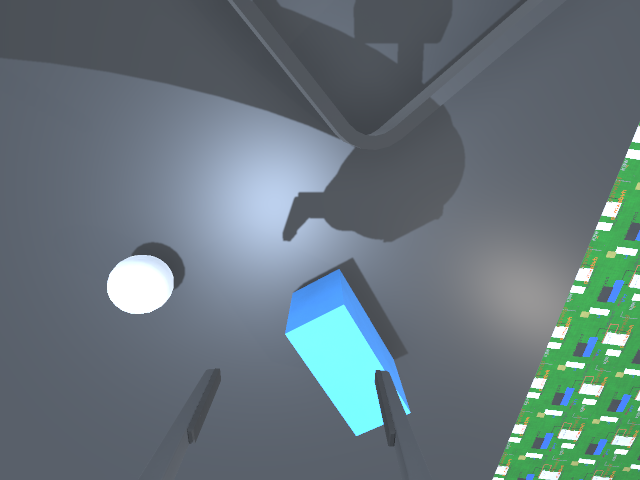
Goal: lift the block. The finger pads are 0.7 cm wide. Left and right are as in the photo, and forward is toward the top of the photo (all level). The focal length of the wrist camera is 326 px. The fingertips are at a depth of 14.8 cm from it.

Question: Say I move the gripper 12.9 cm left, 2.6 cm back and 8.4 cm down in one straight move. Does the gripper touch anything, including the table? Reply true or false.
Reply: false

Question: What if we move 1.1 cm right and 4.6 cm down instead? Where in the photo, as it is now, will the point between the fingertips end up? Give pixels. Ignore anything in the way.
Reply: (322, 320)

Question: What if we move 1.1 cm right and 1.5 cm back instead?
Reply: (322, 400)

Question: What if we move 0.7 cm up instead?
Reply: (296, 385)

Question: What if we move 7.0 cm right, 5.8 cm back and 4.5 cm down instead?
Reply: (414, 400)

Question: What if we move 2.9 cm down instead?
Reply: (301, 337)

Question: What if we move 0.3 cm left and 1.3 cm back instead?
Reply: (290, 398)

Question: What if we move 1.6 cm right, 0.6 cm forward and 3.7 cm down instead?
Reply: (331, 318)

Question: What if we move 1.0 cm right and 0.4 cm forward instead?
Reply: (319, 367)
